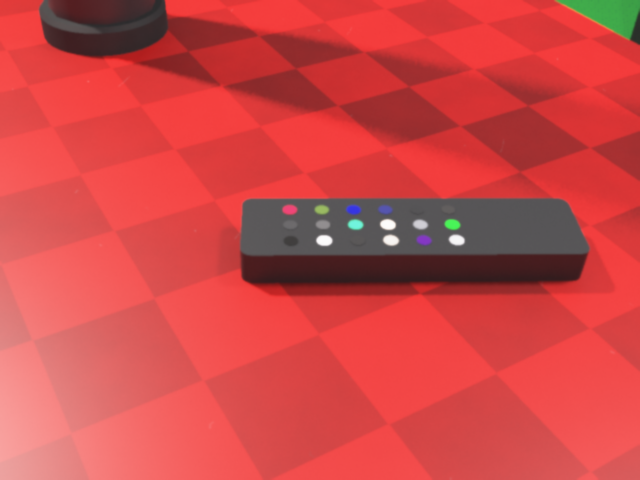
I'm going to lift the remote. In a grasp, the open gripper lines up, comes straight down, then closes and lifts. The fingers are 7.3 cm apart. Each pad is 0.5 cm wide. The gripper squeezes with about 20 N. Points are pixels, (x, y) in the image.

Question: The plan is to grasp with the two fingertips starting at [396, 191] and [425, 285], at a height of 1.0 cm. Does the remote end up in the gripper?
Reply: Yes
